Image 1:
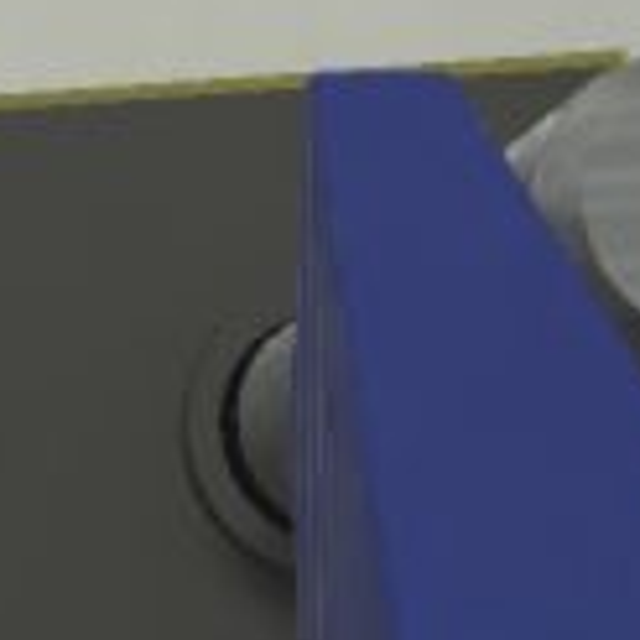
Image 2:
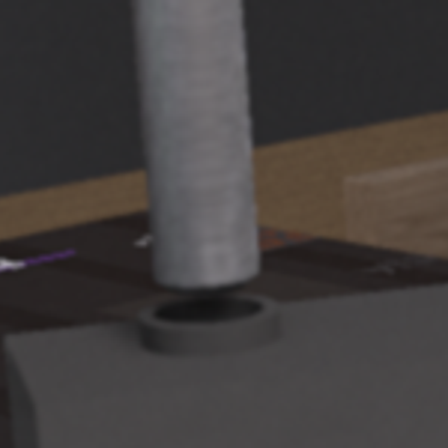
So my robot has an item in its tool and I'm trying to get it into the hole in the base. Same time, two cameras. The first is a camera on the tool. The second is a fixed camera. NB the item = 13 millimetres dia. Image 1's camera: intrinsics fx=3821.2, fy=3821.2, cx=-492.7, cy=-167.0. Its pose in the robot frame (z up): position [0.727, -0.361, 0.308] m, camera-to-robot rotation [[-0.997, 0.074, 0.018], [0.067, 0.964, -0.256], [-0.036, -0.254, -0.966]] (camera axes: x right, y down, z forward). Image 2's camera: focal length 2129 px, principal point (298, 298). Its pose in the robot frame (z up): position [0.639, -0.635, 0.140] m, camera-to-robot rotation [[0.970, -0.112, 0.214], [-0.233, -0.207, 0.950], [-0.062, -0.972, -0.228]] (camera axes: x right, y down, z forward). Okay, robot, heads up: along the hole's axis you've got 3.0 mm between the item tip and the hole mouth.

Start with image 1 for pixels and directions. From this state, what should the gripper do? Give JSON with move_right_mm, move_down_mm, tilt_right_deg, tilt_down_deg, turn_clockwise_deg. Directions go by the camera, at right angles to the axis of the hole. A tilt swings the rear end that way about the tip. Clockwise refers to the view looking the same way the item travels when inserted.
{"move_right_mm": 0.1, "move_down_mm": -0.2, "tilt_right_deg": 0, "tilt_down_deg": 0, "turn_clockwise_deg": 0}

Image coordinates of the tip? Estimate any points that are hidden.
(346, 425)

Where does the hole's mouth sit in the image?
(338, 428)

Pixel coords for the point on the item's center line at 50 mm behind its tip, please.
(539, 311)

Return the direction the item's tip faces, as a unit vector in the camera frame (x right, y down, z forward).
[0.04, 0.25, 0.97]

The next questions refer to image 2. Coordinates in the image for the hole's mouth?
(208, 310)

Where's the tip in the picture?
(207, 286)

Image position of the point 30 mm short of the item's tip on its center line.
(189, 44)

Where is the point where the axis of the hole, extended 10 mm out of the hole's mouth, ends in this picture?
(202, 231)

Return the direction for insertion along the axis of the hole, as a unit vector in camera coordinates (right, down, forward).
[0.06, 0.97, 0.23]

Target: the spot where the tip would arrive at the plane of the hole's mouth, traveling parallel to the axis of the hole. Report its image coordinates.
(209, 310)

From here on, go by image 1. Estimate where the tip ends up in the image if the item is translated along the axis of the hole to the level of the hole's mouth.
(337, 431)

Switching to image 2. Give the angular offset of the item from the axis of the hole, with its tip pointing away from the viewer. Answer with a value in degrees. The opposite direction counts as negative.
0

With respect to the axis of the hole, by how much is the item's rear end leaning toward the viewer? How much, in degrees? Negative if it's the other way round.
0
